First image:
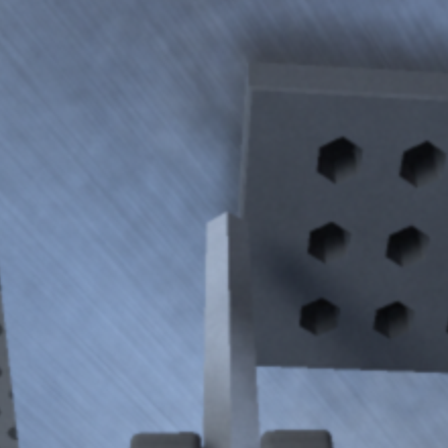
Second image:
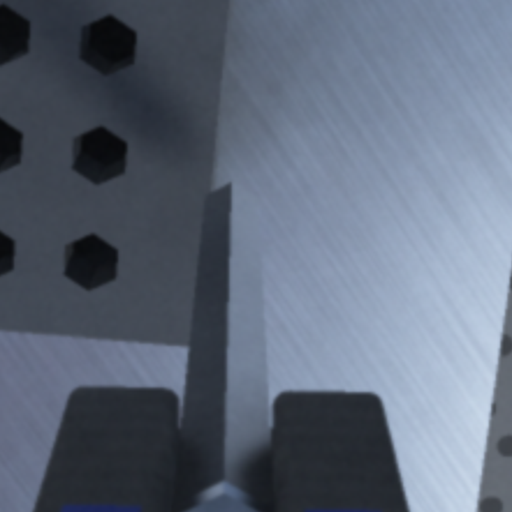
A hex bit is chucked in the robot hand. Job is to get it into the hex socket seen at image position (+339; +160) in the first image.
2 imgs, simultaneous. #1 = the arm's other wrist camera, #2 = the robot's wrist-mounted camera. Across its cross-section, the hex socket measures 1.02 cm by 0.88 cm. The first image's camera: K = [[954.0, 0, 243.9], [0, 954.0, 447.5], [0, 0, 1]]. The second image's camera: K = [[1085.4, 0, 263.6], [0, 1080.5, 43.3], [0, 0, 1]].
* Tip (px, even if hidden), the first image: (227, 232)
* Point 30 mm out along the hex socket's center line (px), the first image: (356, 228)
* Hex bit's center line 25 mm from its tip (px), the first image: (228, 294)
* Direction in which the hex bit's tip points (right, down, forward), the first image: [-0.02, -0.63, 0.78]
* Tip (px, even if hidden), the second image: (231, 209)
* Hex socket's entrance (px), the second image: (90, 262)
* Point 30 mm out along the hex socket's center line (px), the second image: (60, 340)
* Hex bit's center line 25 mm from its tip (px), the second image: (229, 267)
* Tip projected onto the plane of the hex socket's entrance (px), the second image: (231, 196)
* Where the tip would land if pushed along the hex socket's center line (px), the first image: (227, 217)
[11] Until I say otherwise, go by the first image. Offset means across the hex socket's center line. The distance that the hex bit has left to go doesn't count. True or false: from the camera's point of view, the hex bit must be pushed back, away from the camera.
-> False
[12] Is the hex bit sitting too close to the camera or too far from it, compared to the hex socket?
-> Too far
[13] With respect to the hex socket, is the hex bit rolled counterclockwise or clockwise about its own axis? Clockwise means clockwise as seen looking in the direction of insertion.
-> Counterclockwise
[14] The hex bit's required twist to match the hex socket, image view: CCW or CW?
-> CW
